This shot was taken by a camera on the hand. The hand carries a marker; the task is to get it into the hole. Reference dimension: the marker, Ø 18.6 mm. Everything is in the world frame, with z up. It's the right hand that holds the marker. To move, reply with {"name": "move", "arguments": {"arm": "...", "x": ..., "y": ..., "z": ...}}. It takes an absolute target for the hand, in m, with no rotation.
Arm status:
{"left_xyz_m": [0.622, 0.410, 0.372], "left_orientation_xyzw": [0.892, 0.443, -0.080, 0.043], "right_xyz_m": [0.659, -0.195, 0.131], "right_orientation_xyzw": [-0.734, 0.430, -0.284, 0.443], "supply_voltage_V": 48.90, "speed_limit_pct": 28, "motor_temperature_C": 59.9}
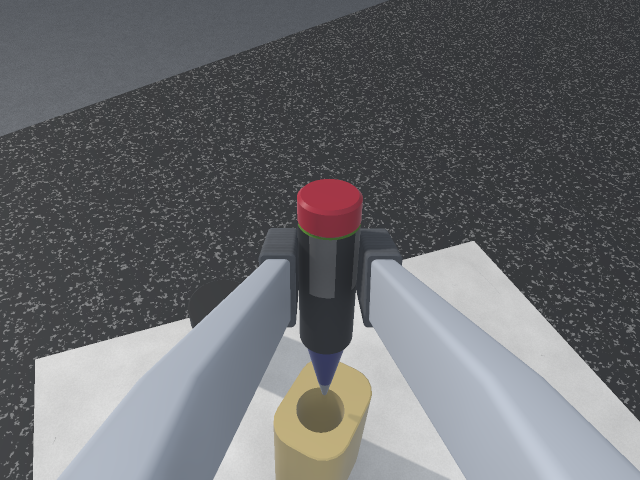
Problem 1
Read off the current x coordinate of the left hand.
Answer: 0.622 m

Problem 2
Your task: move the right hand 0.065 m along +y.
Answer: {"name": "move", "arguments": {"arm": "right", "x": 0.659, "y": -0.130, "z": 0.131}}
